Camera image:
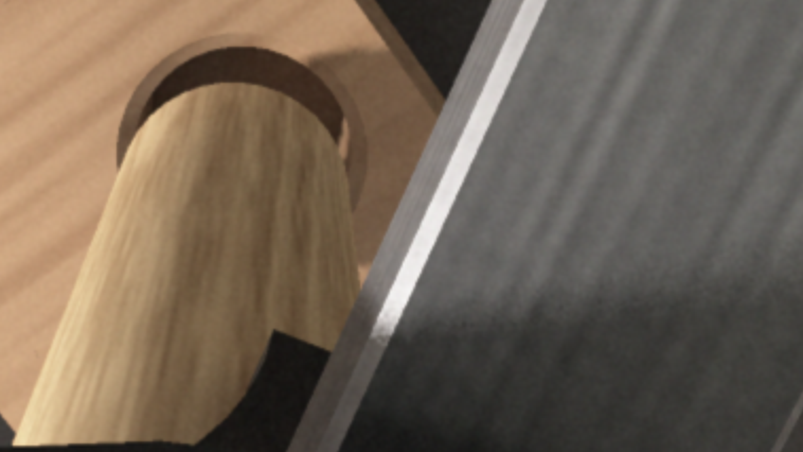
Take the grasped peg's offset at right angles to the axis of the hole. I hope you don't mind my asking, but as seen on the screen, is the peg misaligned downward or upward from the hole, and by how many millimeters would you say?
Downward, 1.5 mm

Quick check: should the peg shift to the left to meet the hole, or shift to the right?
It should shift to the right.

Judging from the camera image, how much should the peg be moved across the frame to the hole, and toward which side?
0.6 mm toward the right
